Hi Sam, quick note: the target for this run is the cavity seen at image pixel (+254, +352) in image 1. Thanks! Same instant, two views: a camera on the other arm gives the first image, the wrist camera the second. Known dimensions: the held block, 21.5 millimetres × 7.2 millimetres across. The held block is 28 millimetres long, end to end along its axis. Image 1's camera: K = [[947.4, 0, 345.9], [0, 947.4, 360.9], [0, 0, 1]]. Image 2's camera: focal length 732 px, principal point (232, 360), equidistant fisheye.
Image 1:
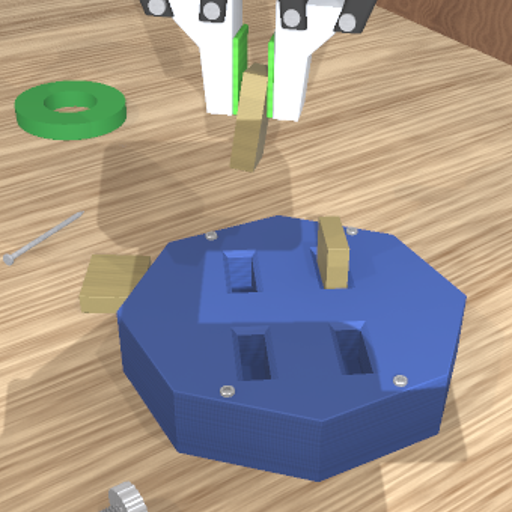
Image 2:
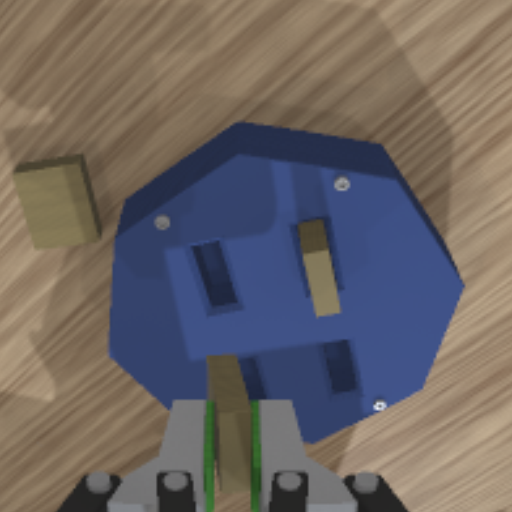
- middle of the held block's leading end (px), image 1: (246, 162)
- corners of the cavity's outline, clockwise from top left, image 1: (237, 330), (264, 329), (271, 375), (243, 376)
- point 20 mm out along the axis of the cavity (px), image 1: (254, 297)
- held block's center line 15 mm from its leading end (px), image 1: (254, 113)
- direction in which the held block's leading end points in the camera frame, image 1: [-0.20, 0.89, 0.42]
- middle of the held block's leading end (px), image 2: (222, 392)
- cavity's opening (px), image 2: (249, 388)
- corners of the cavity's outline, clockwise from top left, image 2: (229, 365), (254, 360), (269, 409), (245, 413)
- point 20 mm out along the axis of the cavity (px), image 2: (251, 431)
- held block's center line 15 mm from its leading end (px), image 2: (229, 423)
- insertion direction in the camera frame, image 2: [0.00, -0.65, 0.76]
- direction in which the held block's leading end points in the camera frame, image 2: [-0.12, -0.45, 0.89]
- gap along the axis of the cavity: 43.0 mm
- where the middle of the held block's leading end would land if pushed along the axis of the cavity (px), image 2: (223, 293)
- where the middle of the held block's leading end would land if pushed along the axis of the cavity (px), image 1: (247, 280)
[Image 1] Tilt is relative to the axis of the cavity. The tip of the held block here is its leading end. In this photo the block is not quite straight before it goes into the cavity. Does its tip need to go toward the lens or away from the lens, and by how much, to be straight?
Away from the lens, 12.5°
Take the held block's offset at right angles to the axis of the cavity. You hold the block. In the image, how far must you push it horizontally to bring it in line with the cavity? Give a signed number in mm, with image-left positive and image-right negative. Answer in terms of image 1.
-2.1 mm
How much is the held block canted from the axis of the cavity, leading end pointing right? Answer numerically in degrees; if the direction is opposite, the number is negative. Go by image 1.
-9.0
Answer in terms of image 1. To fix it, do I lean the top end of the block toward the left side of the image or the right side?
Left side
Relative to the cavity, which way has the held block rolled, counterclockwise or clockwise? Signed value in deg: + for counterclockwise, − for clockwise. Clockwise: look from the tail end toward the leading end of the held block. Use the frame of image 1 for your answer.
-14.0
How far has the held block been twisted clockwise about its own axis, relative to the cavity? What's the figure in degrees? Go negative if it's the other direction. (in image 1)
14.0
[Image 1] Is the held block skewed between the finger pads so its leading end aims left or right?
left
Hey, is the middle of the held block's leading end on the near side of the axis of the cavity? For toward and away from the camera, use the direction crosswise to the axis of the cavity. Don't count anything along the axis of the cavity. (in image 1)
no
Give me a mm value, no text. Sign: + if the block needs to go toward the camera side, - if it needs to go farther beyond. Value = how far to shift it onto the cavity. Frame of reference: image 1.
39.0
